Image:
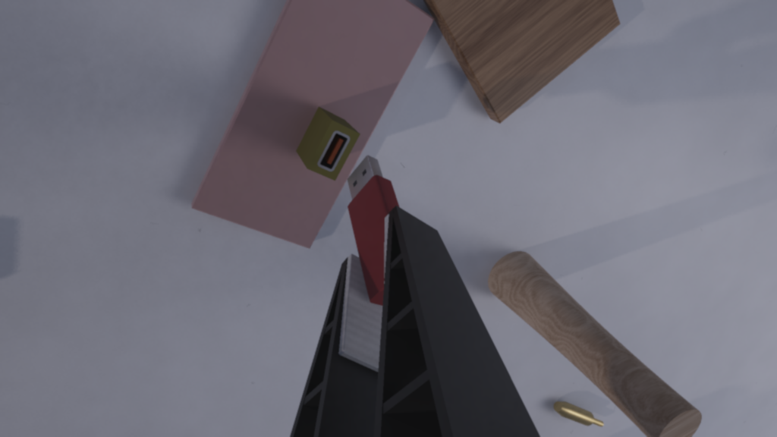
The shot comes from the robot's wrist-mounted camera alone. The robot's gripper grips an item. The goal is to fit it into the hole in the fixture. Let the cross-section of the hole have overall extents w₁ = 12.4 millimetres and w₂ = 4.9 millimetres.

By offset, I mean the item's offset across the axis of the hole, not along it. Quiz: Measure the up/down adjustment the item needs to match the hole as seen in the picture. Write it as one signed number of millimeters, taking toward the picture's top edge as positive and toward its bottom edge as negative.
+3.4 mm
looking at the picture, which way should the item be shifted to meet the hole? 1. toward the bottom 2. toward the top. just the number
2
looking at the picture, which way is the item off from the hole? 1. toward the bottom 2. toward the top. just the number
1
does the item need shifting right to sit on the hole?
no
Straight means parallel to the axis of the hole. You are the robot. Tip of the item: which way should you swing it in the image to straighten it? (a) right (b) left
b
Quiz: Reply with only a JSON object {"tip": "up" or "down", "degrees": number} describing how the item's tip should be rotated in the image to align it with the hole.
{"tip": "down", "degrees": 20}
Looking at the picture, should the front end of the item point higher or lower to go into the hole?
lower
